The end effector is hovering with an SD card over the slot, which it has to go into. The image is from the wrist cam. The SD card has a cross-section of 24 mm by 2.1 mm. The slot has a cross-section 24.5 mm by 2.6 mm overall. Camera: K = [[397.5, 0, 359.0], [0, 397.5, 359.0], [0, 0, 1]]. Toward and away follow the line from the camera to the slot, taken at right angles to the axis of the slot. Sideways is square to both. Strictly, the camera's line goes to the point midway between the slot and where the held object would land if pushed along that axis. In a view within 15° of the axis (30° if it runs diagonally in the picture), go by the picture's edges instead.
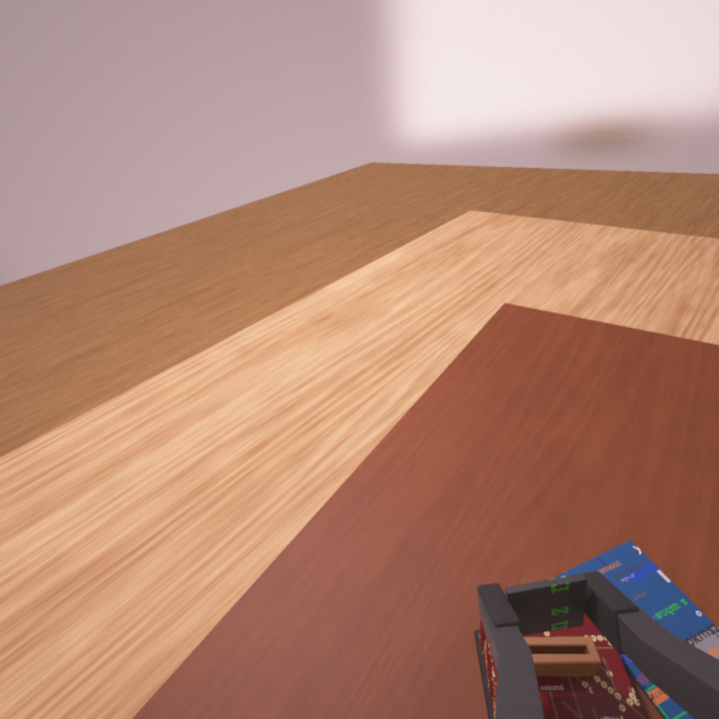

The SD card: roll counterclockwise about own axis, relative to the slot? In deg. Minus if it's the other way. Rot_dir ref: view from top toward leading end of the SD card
5
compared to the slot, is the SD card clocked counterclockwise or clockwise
counterclockwise
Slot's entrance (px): (553, 649)
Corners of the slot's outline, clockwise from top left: (518, 645), (587, 645), (590, 653), (520, 653)
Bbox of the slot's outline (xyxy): [518, 645, 590, 653]
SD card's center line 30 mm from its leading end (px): (545, 586)
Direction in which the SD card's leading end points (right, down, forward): [0.27, 0.80, 0.54]
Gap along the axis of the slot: 16.4 mm
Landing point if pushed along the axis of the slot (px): (540, 647)
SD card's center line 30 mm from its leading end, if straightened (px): (560, 587)
